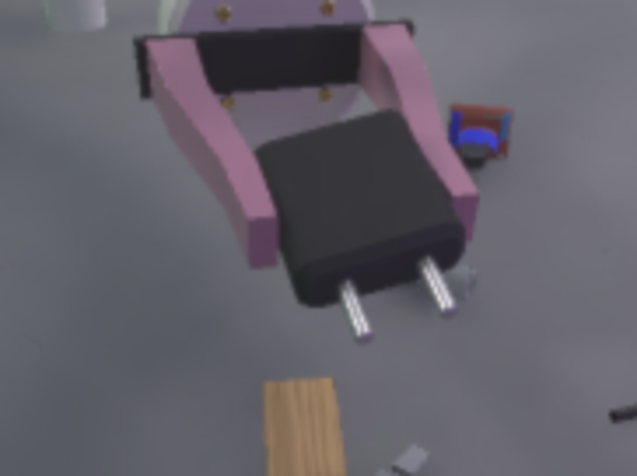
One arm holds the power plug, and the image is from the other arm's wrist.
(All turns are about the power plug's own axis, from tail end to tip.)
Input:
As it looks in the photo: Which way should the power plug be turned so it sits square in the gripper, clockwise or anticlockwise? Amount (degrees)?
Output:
10° clockwise
